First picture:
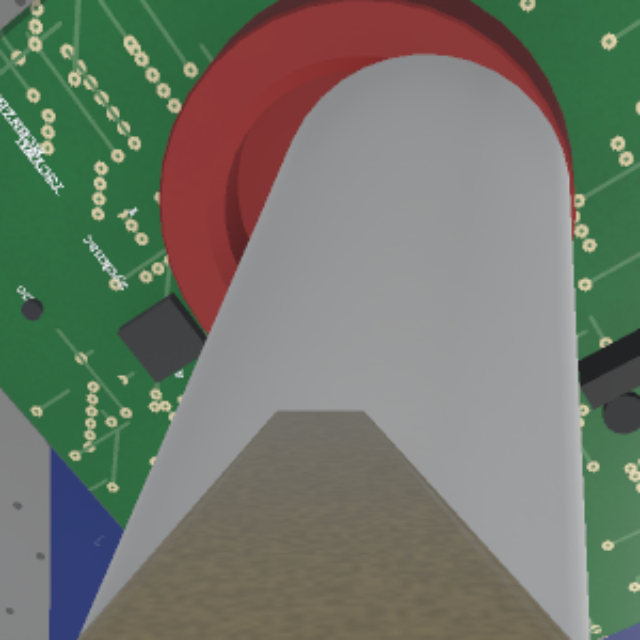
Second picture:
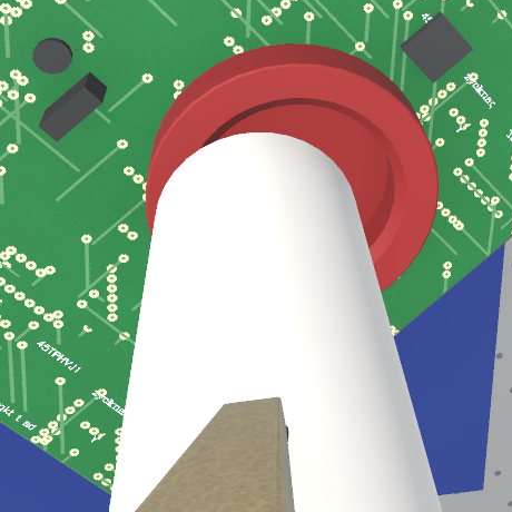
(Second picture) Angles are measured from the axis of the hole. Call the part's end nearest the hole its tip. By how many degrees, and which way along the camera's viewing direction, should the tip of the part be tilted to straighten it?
2° toward the camera
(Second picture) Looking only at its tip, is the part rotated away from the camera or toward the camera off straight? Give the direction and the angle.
Away from the camera, 2°
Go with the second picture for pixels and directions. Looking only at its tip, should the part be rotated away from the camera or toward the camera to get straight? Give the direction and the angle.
Toward the camera, 2°
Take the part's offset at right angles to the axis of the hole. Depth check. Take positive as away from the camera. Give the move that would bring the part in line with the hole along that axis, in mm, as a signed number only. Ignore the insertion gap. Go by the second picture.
-3.4
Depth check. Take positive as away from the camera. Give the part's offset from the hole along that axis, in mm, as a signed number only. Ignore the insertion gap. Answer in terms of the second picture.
+3.4
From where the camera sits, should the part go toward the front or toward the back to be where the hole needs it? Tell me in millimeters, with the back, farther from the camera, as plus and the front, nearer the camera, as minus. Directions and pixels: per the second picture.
-3.4 mm
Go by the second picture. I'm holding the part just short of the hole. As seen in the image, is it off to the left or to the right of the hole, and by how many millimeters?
To the left, 7.5 mm
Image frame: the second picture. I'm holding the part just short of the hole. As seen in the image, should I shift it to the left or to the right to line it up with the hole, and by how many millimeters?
To the right, 7.5 mm
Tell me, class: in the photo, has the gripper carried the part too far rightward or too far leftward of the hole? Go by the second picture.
It has carried it too far leftward.
